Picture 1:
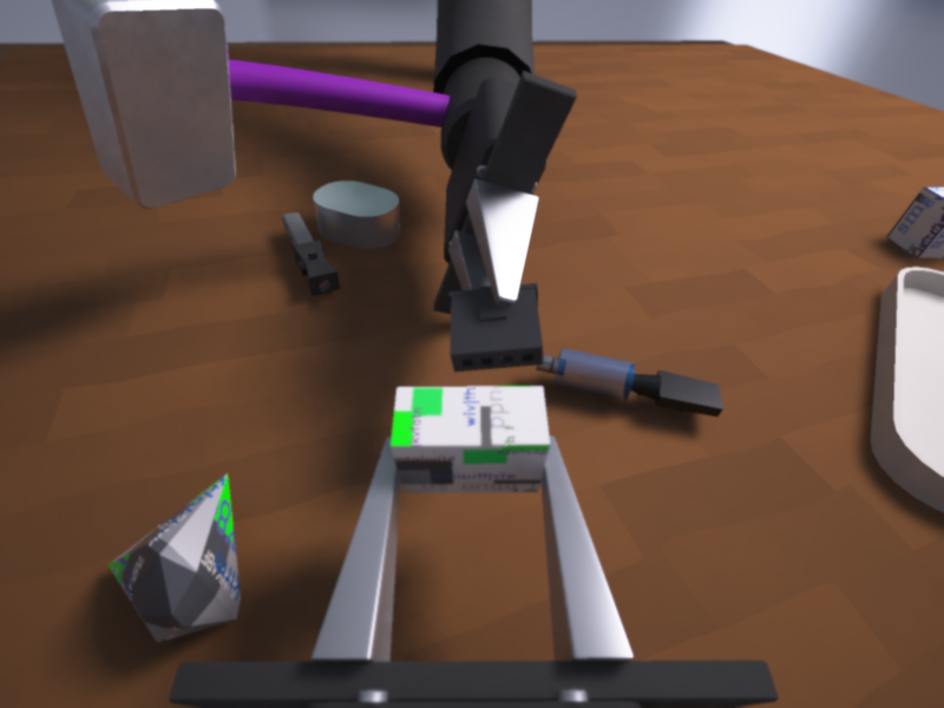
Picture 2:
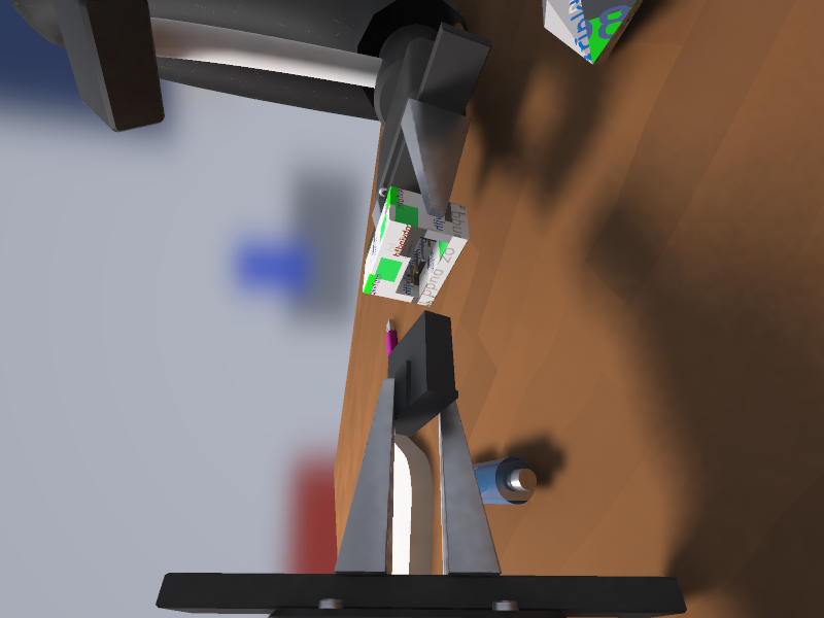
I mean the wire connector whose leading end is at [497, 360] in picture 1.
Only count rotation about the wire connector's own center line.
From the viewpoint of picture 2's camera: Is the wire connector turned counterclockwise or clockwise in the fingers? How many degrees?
26° clockwise
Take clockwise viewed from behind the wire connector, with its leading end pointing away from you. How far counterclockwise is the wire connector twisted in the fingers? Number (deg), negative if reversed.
-26
